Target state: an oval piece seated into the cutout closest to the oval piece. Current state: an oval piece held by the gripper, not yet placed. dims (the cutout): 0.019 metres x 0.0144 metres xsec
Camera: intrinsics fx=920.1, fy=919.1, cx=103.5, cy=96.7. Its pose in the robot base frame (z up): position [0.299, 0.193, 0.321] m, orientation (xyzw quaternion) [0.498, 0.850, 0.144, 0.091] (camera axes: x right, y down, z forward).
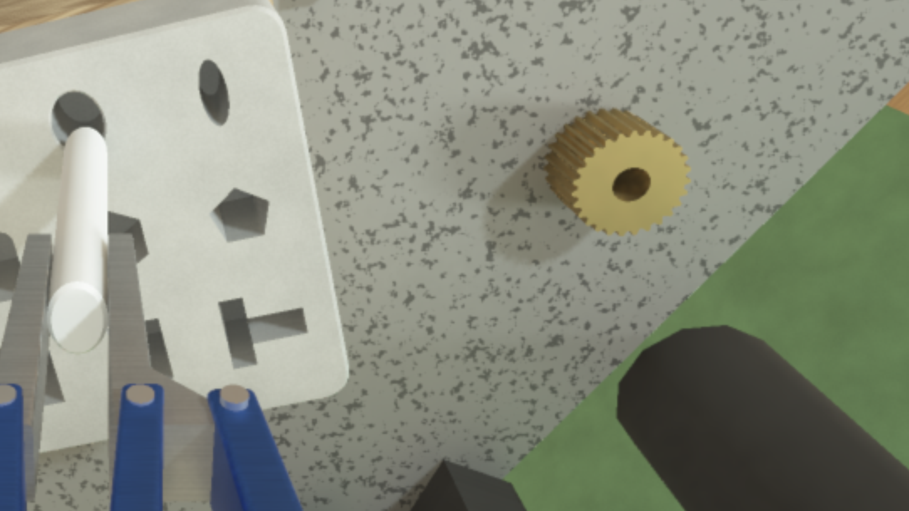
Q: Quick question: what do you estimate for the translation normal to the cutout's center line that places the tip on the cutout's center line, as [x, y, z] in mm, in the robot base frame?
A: [-6.6, -6.2, 0.0]
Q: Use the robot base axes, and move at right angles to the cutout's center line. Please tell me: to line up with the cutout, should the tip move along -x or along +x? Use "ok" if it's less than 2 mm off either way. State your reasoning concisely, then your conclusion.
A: Move right ≈ -3.0 mm, along [-0.41, 0.91, 0.00]
Move farther from the camera ≈ -8.5 mm, along [0.91, 0.41, 0.00]
x: -3.0 × -0.41 + -8.5 × 0.91 = -6.5 mm
Answer: -x
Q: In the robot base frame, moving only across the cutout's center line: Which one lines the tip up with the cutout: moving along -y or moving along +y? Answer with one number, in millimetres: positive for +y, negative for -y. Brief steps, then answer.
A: Move right ≈ -3.0 mm, along [-0.41, 0.91, 0.00]
Move farther from the camera ≈ -8.5 mm, along [0.91, 0.41, 0.00]
y: -3.0 × 0.91 + -8.5 × 0.41 = -6.2 mm
Answer: -6.2
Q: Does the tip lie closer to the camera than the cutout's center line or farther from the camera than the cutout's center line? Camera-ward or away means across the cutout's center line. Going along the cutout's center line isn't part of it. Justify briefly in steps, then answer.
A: Tip at [85, 153], cutout at [77, 124]
Gap along the axis ≈ 0.2 mm
Pushed straight in, it lands at [85, 153]
Its miss has a component of 28.2 px farther from the camera
Scale that way ≈ 3.31 px/mm
Offset = 28.2 / 3.31 = 8.5 mm
Answer: Farther
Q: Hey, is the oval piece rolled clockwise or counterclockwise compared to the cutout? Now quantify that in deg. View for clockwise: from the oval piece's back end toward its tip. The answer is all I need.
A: Clockwise, 14 deg
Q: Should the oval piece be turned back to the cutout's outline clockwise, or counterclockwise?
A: counterclockwise
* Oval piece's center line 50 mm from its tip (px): [81, 239]
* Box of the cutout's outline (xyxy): [50, 92, 103, 155]
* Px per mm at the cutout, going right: 3.6
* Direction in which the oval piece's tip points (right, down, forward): [0.00, -0.34, 0.94]
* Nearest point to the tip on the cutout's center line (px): [77, 124]
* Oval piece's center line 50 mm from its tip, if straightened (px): [79, 238]
